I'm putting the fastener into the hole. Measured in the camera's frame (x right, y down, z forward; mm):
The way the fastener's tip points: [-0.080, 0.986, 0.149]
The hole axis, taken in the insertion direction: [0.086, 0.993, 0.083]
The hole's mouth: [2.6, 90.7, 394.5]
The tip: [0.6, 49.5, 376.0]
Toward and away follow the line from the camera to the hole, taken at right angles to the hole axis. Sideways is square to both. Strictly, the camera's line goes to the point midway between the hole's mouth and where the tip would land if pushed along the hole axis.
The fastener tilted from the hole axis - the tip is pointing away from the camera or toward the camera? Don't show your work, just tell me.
away

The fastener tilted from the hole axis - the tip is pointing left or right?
left

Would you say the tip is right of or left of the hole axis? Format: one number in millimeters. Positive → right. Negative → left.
1.4

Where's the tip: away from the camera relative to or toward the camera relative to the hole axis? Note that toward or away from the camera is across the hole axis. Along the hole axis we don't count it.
toward
